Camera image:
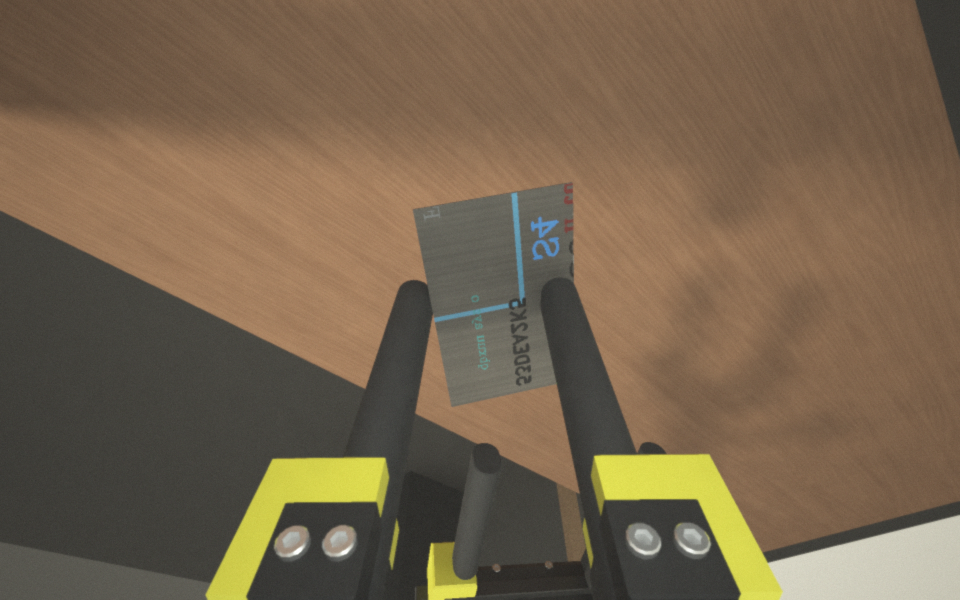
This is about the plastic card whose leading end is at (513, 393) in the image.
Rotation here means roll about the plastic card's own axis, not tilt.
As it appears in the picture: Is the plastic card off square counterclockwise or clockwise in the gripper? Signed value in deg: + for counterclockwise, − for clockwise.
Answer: 11
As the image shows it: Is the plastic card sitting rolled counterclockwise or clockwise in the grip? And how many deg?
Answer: counterclockwise, 11°
